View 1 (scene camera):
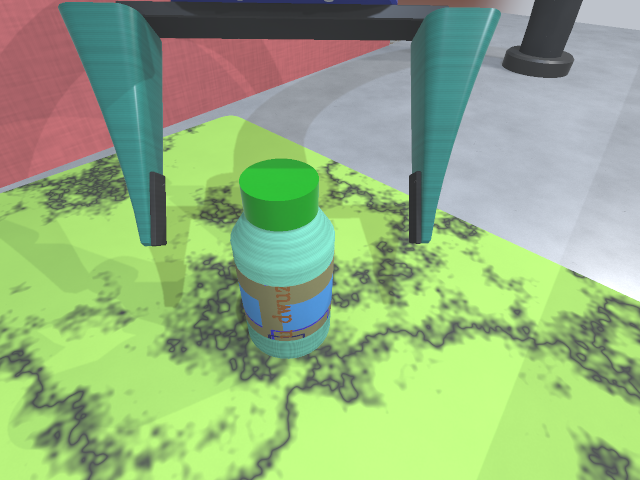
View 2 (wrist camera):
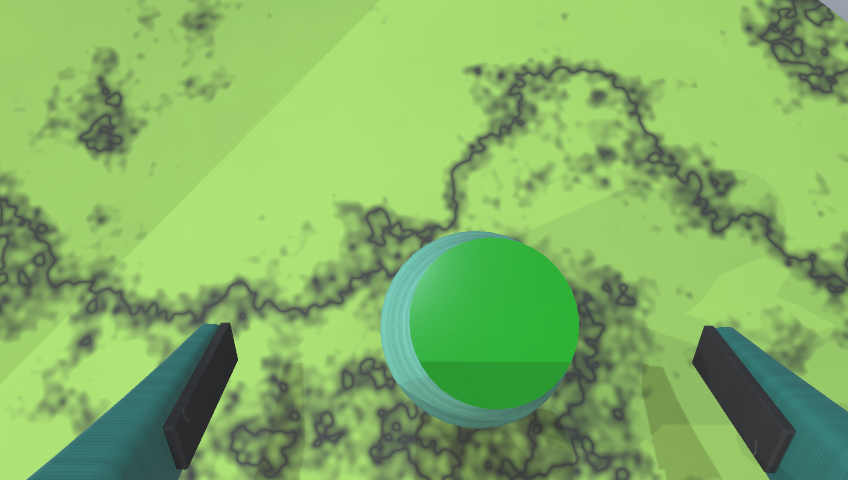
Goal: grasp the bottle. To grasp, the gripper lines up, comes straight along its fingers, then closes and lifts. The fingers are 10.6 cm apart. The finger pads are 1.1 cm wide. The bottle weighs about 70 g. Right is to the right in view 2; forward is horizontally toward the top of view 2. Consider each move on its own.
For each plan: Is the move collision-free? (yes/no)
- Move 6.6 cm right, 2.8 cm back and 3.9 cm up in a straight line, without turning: yes
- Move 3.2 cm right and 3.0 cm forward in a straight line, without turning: yes
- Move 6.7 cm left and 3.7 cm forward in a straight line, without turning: no
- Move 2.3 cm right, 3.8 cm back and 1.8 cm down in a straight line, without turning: yes
